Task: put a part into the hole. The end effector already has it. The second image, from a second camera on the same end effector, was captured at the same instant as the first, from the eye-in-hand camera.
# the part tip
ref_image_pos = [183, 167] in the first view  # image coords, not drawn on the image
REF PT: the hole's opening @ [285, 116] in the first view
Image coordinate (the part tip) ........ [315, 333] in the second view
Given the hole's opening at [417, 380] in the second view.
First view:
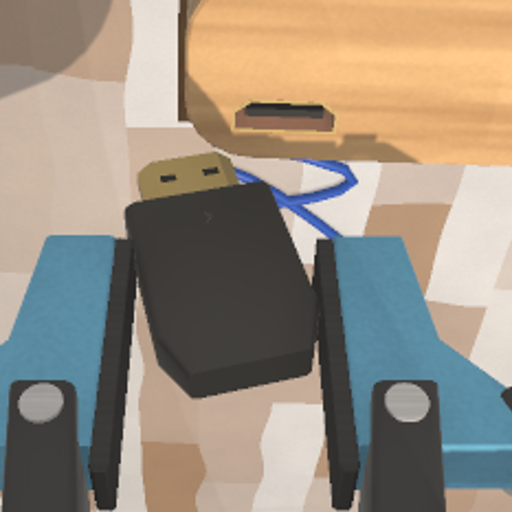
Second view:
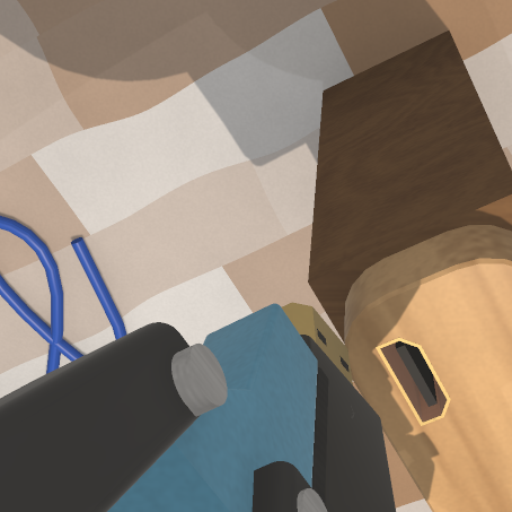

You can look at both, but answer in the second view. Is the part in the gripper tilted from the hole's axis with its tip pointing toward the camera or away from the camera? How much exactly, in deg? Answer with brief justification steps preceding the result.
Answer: Tip at [315, 333]
20 mm back along its center line: [328, 462]
If it were straight, that would be at [309, 435]
The difference has a component of 31.2 px away from the camera
At about 6.89 px/mm, that's 31.2 / 6.89 = 4.5 mm
Its tail end leans asin(4.5 / 20) = 13° that way, so its tip points toward the camera
Final answer: Toward, 13 degrees
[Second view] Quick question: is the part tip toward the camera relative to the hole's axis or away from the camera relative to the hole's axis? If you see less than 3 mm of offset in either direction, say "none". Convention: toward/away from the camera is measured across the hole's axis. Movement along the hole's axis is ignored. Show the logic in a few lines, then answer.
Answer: The second view: tip at [315, 333], hole at [417, 380]
The first view: tip at [183, 167], hole at [285, 116]
Let g be the gap along the axis, d the offset away from the second view's camera, and s the offset to the right in the second view
s ≈ -13.6 mm
In the second view it looks -7.5 mm out along the axis: 0.61 g + 0.79 d + 0.07 s = -7.5
In the first view it looks -15.4 mm across the axis (right is positive): 0.84 d + 0.54 s = -15.4
Solving: g = 1.7 mm, d = -9.6 mm
Final answer: Toward
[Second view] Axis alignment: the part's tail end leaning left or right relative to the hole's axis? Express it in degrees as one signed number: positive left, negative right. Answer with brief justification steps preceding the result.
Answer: Tip at [315, 333]
20 mm back along its center line: [328, 462]
If it were straight, that would be at [309, 435]
The difference has a component of 16.6 px right
At about 8.82 px/mm, that's 16.6 / 8.82 = 1.9 mm
Its tail end leans asin(1.9 / 20) = 5° that way, so its tip points left
Final answer: -5
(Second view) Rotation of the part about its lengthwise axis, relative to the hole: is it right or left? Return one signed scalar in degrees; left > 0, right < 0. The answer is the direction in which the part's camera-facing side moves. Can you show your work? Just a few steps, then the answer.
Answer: Across its tip, its midline runs from [301, 340] to [330, 326]
Matched to the hole, that would run from [300, 339] to [330, 327]
So it's rolled about 2° left
Final answer: 2
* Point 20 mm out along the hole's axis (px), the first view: [292, 213]
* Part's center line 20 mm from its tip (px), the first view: [216, 265]
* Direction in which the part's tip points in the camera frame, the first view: [-0.25, -0.69, 0.68]
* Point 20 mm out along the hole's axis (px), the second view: [430, 484]
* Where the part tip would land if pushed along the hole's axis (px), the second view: [316, 325]
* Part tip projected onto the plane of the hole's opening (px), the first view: [184, 159]
